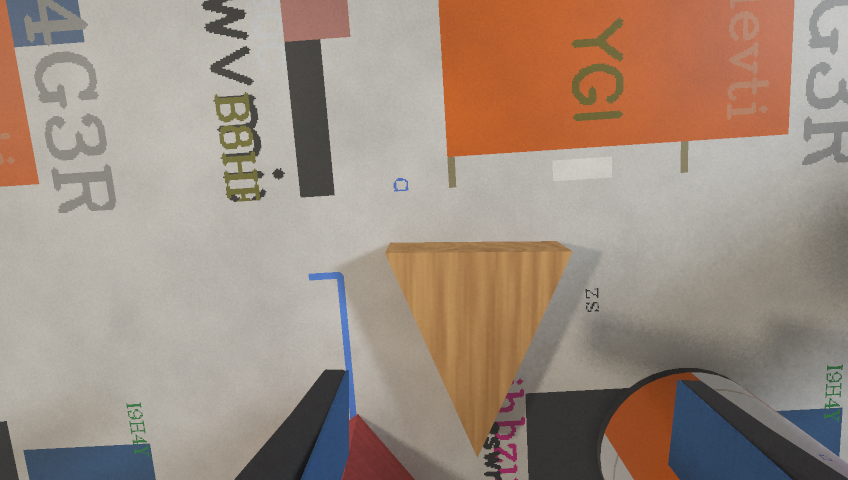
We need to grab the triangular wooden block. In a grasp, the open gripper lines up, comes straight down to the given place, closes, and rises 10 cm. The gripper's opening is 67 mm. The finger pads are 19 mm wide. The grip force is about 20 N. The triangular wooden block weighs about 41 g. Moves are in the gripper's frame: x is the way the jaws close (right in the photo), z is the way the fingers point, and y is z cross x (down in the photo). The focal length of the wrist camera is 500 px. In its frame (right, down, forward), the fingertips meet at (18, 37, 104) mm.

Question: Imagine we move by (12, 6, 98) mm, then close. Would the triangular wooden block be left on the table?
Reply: Yes.

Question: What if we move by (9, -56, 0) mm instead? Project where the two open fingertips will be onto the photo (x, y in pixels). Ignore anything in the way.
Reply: (397, 142) and (751, 150)

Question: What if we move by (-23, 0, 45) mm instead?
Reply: (297, 335) and (523, 342)

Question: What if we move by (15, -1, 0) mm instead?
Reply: (421, 409) and (746, 420)
